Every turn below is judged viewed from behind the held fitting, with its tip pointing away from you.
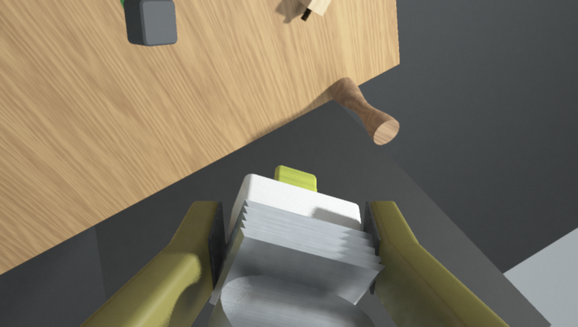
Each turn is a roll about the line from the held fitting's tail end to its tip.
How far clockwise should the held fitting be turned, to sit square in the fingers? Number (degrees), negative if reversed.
-20
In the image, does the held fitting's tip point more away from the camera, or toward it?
away
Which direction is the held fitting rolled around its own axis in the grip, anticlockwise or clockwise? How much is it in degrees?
clockwise, 20 degrees
